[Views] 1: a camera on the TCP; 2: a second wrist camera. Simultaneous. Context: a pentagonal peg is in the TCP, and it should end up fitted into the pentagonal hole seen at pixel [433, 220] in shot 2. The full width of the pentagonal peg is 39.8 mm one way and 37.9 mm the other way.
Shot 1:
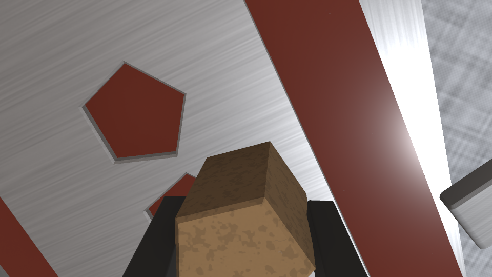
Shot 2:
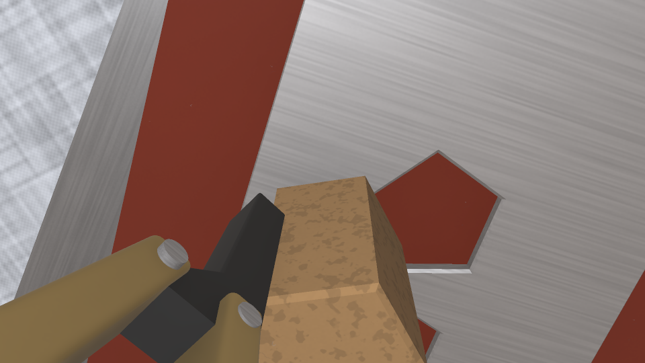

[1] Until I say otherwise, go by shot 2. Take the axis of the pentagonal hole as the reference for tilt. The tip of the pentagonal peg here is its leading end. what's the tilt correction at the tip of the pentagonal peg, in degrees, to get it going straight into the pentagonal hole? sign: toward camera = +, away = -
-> -4.9°
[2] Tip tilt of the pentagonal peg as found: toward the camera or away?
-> As found, the tip is tilted 4.9° toward the camera.
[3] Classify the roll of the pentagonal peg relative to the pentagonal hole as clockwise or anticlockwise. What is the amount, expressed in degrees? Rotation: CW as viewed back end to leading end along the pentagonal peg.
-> 26.8 degrees clockwise
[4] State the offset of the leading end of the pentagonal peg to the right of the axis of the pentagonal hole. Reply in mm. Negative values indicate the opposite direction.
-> -30.9
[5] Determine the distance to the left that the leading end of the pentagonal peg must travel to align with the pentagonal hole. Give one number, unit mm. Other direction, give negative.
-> -30.9
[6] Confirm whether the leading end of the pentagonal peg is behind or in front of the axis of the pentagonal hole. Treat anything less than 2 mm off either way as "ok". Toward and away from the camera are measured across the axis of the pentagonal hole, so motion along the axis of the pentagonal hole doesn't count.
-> in front
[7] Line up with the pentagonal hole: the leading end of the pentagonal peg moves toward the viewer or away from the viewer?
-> away
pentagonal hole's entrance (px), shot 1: (195, 220)
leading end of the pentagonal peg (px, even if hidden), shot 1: (251, 189)
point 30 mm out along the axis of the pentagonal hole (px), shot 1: (184, 262)
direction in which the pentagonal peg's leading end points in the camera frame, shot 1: [0.08, -0.27, 0.96]
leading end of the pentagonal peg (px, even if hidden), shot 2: (330, 233)
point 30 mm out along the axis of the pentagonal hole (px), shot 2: (452, 265)
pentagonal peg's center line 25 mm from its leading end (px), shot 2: (330, 282)
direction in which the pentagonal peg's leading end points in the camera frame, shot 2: [0.01, -0.41, 0.91]
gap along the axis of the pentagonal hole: 12.5 mm
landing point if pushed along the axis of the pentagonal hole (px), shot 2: (330, 216)
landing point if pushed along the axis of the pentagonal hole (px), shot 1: (251, 175)
